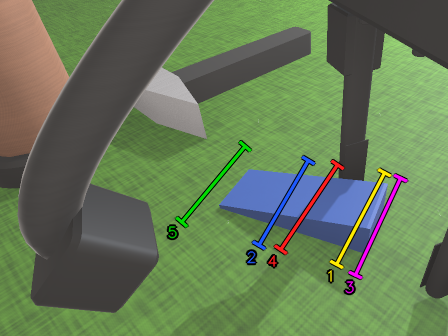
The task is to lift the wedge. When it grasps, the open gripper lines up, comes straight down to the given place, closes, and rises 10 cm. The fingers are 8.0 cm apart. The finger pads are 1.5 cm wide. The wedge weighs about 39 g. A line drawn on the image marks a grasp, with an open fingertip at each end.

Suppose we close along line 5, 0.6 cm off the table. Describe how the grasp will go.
The fingers miss it, and close on air.
